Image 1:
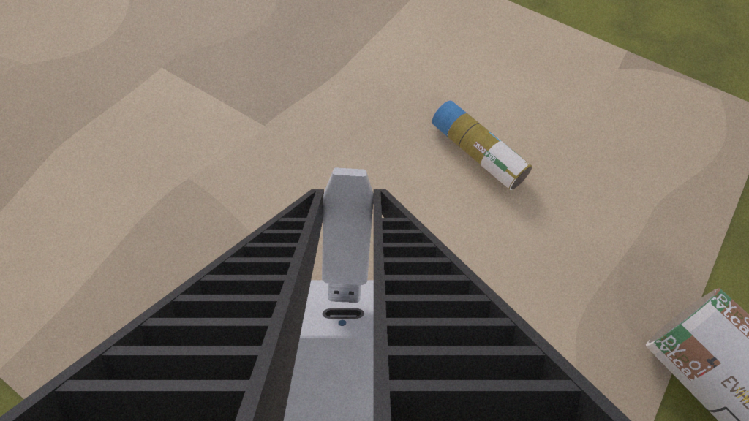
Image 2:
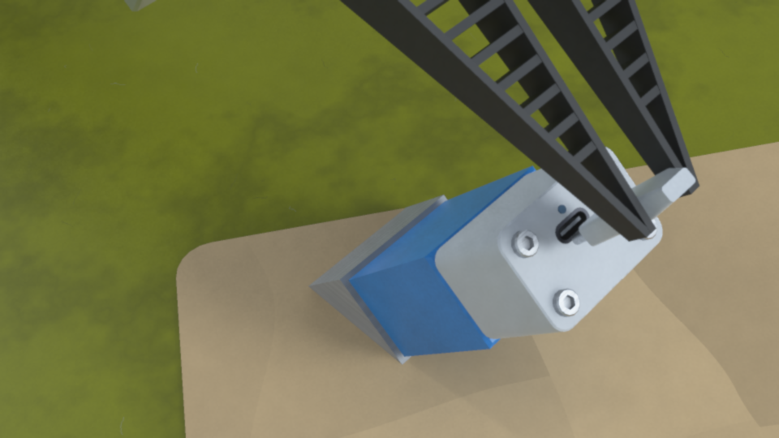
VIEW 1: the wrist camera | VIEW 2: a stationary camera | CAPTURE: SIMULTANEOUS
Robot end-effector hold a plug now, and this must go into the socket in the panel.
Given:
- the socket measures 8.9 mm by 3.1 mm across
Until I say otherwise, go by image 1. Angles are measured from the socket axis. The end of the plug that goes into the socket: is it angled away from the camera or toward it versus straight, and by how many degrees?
Away from the camera, 9°
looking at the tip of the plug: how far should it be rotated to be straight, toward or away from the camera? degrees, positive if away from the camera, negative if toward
-9°
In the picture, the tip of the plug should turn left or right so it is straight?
right
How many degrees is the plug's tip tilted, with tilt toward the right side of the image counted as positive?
-3°
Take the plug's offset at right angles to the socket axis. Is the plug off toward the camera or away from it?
away
